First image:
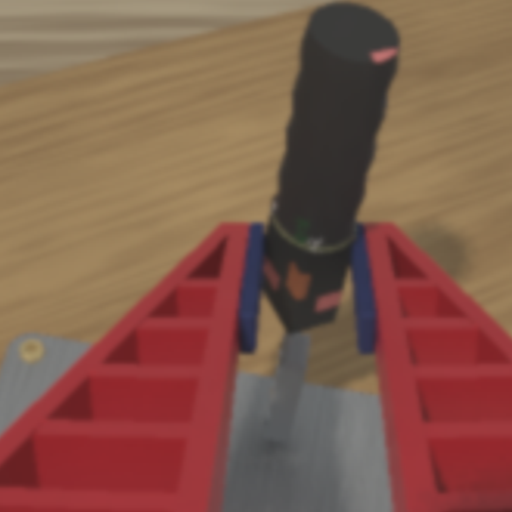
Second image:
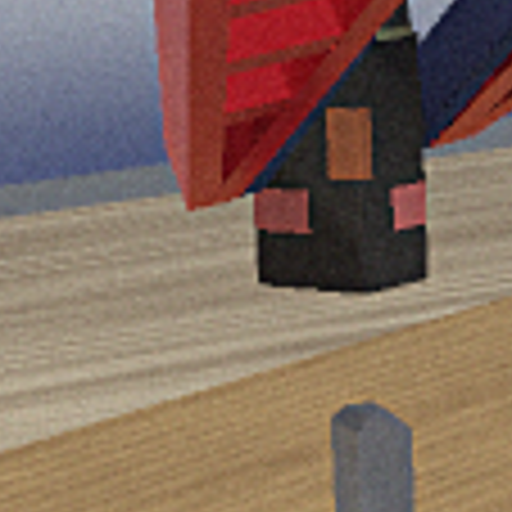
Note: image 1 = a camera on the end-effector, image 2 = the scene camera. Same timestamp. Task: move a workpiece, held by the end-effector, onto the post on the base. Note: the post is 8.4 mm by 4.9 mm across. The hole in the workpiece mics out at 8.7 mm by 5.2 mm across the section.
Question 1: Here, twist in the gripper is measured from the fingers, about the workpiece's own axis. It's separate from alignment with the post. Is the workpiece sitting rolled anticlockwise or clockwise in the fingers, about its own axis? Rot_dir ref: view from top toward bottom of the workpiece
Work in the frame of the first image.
Anticlockwise

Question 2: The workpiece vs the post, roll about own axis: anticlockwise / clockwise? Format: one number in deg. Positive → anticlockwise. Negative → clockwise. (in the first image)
33

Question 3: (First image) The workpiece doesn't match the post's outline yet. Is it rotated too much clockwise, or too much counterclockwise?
It's rotated too much counterclockwise.

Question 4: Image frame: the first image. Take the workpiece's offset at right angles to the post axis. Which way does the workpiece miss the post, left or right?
left

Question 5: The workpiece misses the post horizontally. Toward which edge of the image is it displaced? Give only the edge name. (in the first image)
left

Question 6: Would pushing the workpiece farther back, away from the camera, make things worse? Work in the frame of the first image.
Yes

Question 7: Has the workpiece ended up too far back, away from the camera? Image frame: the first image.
Yes

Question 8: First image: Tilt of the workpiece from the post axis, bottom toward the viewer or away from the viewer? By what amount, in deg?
0°

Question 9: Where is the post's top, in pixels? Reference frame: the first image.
[295, 347]

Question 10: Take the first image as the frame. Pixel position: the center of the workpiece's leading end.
[296, 301]

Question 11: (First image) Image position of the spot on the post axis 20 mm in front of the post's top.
[312, 275]

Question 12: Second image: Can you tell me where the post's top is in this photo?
[370, 409]

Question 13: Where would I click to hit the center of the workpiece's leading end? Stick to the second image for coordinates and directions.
[343, 282]

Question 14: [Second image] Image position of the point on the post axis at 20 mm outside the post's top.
[360, 183]

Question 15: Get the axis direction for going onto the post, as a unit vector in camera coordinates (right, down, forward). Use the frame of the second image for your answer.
[0.05, 0.94, 0.33]

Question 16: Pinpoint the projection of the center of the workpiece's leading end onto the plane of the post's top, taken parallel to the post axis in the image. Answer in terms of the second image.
[349, 408]

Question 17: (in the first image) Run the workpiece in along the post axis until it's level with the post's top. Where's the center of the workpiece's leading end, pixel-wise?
[287, 341]
